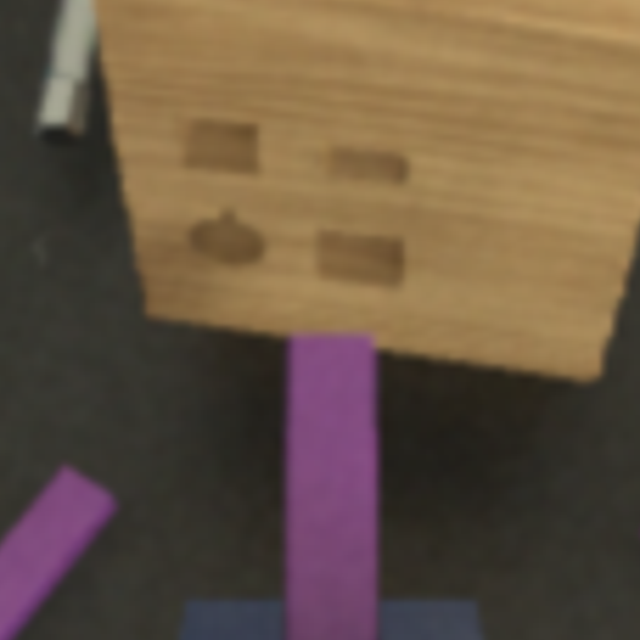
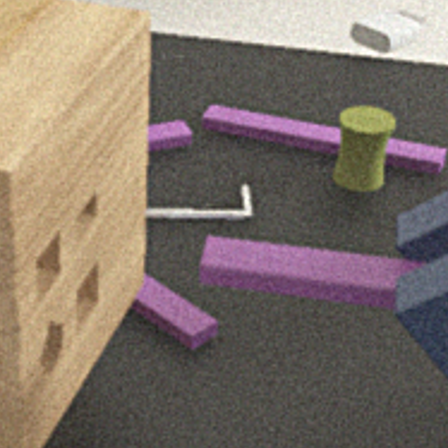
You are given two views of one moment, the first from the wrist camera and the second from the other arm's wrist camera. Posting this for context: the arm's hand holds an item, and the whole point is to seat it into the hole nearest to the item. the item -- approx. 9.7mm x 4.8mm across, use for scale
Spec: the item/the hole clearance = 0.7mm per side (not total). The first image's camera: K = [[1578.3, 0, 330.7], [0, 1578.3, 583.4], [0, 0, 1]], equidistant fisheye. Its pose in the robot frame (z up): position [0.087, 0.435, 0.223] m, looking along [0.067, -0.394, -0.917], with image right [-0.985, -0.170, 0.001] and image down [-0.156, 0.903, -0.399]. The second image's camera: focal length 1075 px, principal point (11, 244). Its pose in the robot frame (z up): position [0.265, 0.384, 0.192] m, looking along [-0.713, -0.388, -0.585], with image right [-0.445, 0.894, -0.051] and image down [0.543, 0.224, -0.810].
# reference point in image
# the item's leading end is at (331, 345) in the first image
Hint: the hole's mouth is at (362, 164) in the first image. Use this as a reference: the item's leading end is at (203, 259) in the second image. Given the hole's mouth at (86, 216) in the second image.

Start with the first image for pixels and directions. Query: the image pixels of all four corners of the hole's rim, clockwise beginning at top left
(317, 142), (408, 154), (406, 185), (318, 173)
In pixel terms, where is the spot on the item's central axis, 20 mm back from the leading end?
(331, 498)
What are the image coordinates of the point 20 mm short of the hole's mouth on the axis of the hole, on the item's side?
(335, 296)
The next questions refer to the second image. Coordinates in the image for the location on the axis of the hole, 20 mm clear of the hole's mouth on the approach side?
(183, 238)
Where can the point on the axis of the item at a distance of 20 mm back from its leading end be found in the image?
(311, 273)
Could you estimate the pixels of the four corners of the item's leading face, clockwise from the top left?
(208, 234), (206, 254), (199, 284), (200, 264)
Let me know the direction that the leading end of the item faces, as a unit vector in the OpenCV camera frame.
[-0.96, -0.12, 0.26]
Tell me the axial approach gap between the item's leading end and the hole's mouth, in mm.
24 mm
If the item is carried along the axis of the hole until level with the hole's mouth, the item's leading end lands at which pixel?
(87, 232)
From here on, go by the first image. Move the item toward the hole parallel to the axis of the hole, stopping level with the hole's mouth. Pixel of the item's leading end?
(363, 184)
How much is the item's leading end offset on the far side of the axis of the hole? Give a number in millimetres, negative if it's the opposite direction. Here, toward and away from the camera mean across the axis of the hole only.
4
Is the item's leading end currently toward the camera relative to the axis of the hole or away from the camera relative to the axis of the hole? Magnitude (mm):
away, 4 mm
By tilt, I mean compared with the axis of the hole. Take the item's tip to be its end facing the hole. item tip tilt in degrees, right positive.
-9
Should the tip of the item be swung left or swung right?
It should be swung right.
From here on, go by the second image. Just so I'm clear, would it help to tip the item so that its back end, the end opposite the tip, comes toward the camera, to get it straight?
Yes
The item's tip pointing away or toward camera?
toward
